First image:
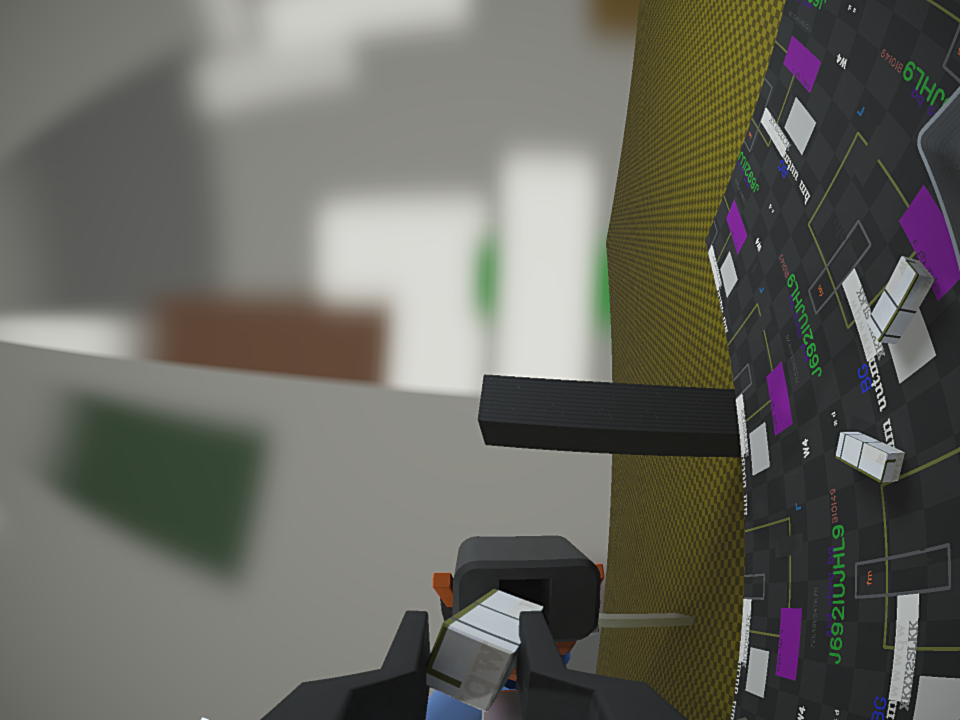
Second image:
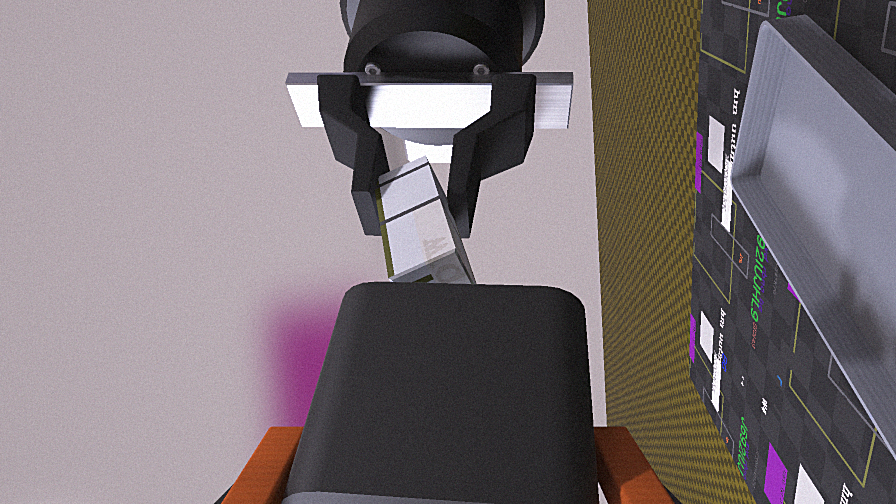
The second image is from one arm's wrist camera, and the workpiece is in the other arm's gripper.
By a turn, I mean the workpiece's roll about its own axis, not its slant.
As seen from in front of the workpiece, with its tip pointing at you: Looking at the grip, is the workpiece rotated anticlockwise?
Yes
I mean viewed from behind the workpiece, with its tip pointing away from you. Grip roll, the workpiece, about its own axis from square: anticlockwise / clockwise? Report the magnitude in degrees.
Clockwise, 20.5 degrees
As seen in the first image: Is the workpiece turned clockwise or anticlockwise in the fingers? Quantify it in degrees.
Clockwise, 20.5 degrees
